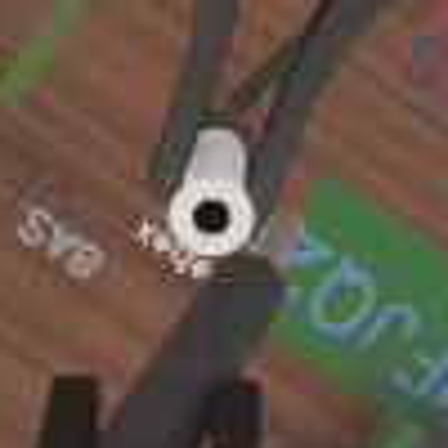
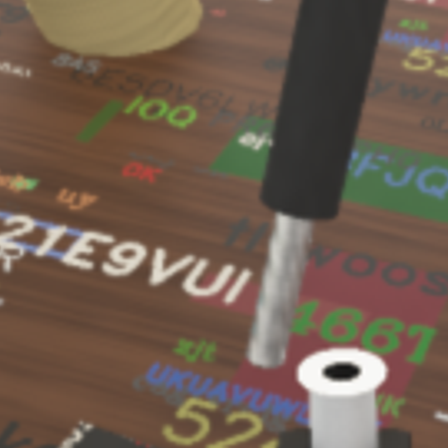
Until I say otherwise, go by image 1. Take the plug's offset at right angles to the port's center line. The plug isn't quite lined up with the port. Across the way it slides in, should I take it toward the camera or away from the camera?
away
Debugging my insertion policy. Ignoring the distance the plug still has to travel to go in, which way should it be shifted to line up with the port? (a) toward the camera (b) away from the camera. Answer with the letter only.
b
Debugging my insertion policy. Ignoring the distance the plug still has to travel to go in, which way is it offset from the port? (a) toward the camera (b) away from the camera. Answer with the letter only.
a
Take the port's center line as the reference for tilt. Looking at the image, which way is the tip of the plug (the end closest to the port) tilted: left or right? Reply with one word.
right
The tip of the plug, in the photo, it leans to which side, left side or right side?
right
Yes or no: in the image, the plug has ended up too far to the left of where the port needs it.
No
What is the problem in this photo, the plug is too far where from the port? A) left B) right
B
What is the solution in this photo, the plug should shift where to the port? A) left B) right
A
